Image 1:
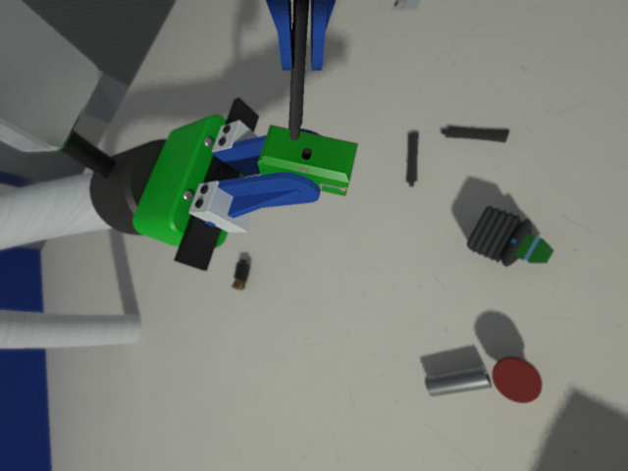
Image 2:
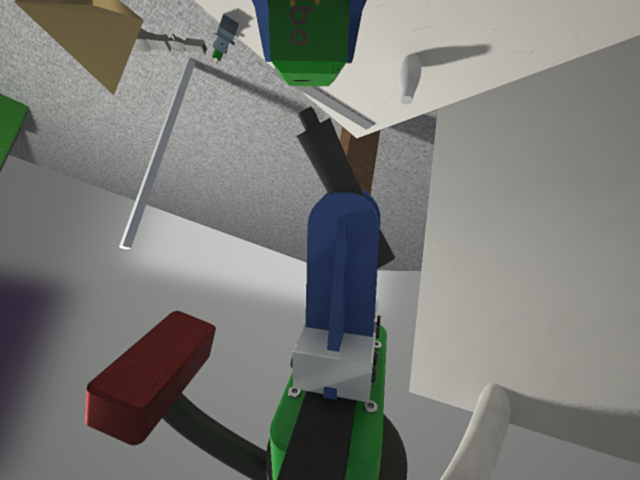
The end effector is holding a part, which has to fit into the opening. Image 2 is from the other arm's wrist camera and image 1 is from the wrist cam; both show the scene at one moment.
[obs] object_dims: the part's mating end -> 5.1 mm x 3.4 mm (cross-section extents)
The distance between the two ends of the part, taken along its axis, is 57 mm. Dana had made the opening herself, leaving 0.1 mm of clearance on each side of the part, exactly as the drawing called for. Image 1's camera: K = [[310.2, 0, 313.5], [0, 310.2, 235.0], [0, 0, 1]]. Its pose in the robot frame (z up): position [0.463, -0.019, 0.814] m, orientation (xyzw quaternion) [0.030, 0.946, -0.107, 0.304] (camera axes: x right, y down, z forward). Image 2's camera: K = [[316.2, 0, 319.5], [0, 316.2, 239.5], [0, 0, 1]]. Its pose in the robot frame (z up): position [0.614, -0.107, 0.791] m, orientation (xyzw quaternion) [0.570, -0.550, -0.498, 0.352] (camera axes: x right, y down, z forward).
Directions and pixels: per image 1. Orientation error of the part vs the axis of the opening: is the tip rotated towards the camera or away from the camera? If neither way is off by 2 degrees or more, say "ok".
towards
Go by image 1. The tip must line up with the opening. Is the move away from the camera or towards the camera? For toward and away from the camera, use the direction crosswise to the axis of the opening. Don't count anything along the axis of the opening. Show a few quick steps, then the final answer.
Image 1: tip at [295, 137], opening at [306, 153]
Image 2: tip at [304, 109], opening at [302, 80]
Let g be the gap along the axis, d the offset away from image 1's camera, and s the offset to the right in image 1
s ≈ -4.5 mm
In image 1 it looks 6.0 mm out along the axis: 0.52 g + 0.85 d + 0.03 s = 6.0
In image 2 it looks 7.9 mm out along the axis: 0.99 g - 0.03 d + 0.1 s = 7.9
Solving: g = 8.5 mm, d = 2.0 mm
Final answer: towards
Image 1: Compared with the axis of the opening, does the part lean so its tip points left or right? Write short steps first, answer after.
Tip at [295, 137]
30 mm back along its center line: [299, 51]
If it were straight, that would be at [291, 77]
The difference has a component of 8.5 px right
At about 3.25 px/mm, that's 8.5 / 3.25 = 2.6 mm
Its back end leans asin(2.6 / 30) = 5° that way, so its tip points left
Final answer: left
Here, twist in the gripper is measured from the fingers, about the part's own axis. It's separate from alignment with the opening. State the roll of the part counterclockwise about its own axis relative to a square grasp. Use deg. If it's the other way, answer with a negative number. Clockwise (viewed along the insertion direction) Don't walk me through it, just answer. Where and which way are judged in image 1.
-15
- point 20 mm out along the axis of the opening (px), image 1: [306, 122]
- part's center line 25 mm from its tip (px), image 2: [340, 183]
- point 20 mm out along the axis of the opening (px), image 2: [302, 147]
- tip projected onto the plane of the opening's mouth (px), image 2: [304, 78]
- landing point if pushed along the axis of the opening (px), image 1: [295, 149]
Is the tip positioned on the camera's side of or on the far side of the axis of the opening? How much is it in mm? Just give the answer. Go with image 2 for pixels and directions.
4.9 mm to the camera's side
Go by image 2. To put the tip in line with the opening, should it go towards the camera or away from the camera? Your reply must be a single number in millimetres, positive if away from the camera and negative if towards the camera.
4.9
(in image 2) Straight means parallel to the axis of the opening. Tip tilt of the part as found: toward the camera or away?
As found, the tip is tilted 3° away from the camera.
